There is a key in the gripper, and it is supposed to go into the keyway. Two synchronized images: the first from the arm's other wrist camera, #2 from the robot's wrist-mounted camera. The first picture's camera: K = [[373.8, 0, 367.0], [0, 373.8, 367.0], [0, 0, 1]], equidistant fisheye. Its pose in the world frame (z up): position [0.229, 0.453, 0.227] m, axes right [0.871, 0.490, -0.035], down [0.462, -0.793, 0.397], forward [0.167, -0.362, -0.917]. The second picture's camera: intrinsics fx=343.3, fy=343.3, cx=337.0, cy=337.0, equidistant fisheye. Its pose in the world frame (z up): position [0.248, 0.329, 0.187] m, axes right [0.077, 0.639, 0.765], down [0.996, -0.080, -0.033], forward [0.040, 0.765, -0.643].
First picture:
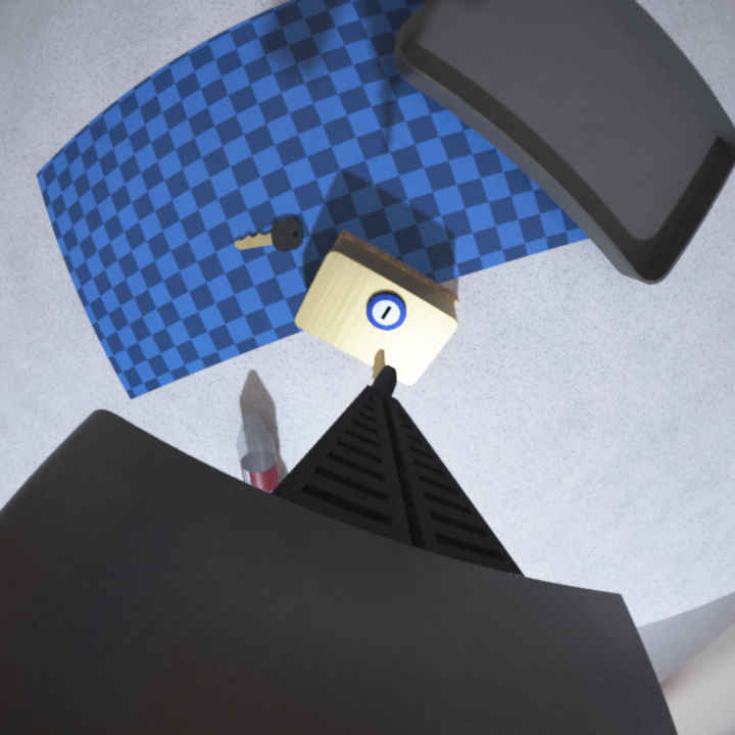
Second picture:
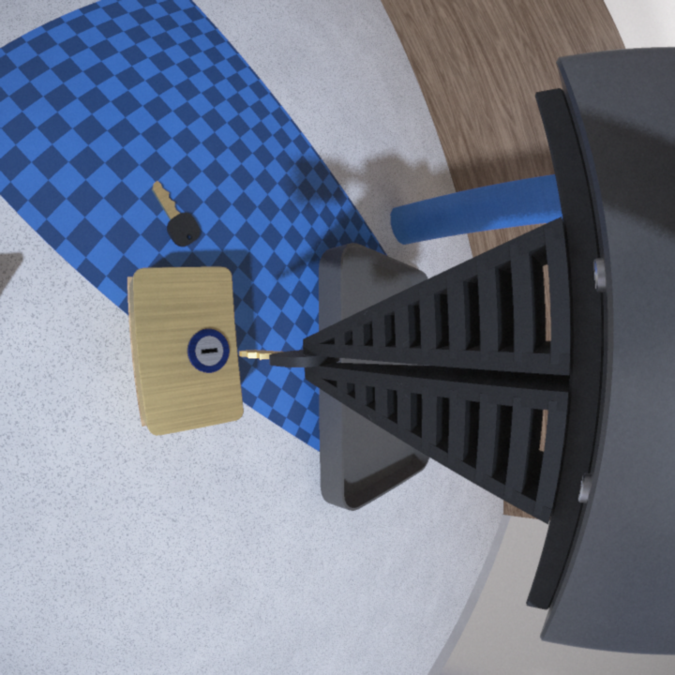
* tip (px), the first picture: (377, 354)
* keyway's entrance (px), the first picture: (386, 312)
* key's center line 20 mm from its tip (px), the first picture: (378, 375)
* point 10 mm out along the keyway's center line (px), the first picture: (384, 321)
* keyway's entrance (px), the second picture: (209, 350)
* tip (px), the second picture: (242, 353)
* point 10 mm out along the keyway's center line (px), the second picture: (215, 351)
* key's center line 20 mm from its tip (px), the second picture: (275, 355)
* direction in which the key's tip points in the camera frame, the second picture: [-0.76, 0.00, 0.65]
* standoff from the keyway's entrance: 42.1 mm
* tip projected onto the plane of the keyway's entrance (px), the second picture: (209, 351)
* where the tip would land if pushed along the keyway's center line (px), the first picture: (386, 312)
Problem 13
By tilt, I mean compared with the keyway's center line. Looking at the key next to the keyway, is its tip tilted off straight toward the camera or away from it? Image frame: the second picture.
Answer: Its tip is tilted off toward the camera.
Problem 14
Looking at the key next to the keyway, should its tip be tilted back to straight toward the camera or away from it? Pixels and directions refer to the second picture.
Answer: Its tip should be tilted back away from the camera.
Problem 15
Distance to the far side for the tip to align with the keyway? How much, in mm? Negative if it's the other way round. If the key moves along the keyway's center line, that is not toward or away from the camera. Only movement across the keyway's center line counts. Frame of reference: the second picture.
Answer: 0.0
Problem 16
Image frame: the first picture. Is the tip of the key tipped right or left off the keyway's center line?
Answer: left
